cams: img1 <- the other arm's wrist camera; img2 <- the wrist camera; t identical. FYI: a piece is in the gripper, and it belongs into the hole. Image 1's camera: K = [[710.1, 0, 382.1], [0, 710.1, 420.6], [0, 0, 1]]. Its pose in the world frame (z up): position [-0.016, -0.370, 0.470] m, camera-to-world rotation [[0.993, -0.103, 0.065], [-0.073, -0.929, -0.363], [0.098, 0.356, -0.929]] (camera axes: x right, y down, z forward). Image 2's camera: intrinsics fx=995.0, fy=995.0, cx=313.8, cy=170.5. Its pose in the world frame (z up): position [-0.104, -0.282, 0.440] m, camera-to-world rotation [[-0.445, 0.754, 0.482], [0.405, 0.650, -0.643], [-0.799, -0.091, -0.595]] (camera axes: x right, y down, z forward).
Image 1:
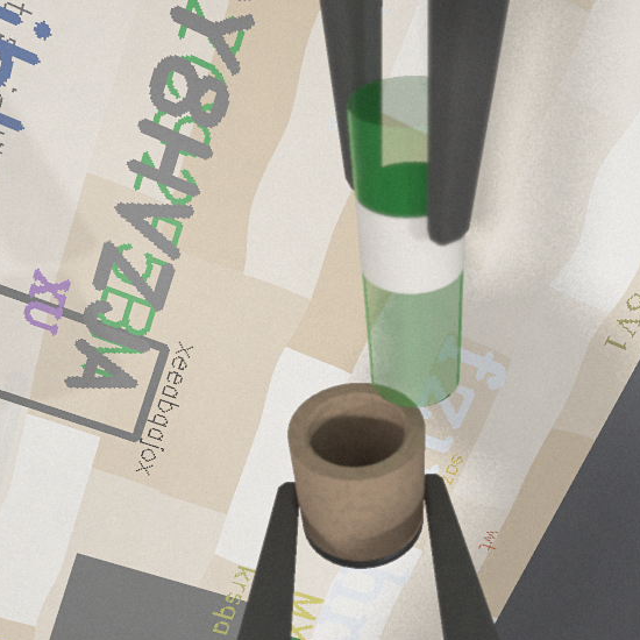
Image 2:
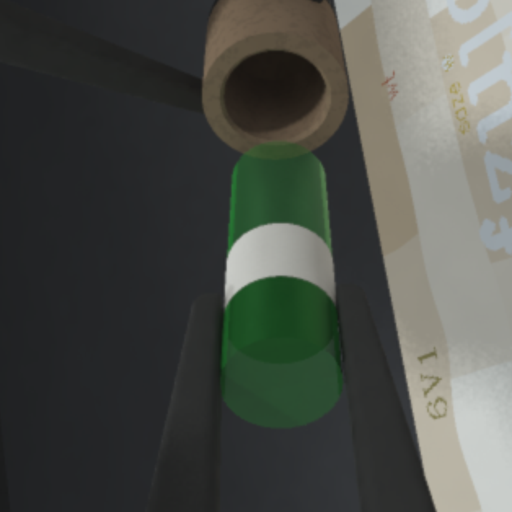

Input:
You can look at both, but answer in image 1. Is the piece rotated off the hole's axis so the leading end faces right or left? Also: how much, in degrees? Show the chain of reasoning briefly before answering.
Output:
Leading end at (415, 378)
50 mm back along its center line: (410, 168)
If it were straight, that would be at (416, 162)
The difference has a component of 7.2 px left
At about 5.77 px/mm, that's 7.2 / 5.77 = 1.2 mm
Its tail end leans asin(1.2 / 50) = 1° that way, so its leading end points right
So: 1° right

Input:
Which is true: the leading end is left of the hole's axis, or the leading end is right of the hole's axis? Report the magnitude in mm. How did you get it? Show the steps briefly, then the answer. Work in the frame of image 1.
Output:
Leading end at (415, 378), hole at (356, 428)
Gap along the axis ≈ 6.2 mm
Pushed straight in, it lands at (415, 399)
Its miss has a component of 59.9 px right
Scale that way ≈ 4.43 px/mm
Offset = 59.9 / 4.43 = 13.5 mm
So: 13.5 mm right

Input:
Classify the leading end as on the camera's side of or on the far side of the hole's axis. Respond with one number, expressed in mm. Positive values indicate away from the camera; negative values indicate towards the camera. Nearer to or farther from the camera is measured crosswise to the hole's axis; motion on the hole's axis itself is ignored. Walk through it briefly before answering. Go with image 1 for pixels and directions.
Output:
Image 1: leading end at (415, 378), hole at (356, 428)
Image 2: leading end at (278, 178), hole at (275, 98)
Let g be the gap along the axis, d the offset away from image 1's camera, and s the offset to the right in image 1
s ≈ 13.5 mm
In image 1 it looks 10.0 mm out along the axis: 0.71 g + 0.71 d - 0.04 s = 10.0
In image 2 it looks -0.1 mm across the axis (right is positive): 0.84 d - 0.55 s = -0.1
Solving: g = 6.1 mm, d = 8.7 mm
So: 8.7

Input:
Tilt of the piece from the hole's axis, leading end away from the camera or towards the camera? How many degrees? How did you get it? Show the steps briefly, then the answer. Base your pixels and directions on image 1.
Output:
Leading end at (415, 378)
50 mm back along its center line: (410, 168)
If it were straight, that would be at (416, 162)
The difference has a component of 4.9 px towards the camera
At about 2.58 px/mm, that's 4.9 / 2.58 = 1.9 mm
Its tail end leans asin(1.9 / 50) = 2° that way, so its leading end points away from the camera
So: 2° away

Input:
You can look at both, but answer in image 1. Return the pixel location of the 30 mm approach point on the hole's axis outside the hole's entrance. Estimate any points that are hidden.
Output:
(347, 317)

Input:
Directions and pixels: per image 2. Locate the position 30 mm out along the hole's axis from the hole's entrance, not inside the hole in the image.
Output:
(279, 180)

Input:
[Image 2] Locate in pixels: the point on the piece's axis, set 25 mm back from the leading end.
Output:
(279, 248)

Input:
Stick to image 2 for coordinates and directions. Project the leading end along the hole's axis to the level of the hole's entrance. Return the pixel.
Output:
(278, 162)
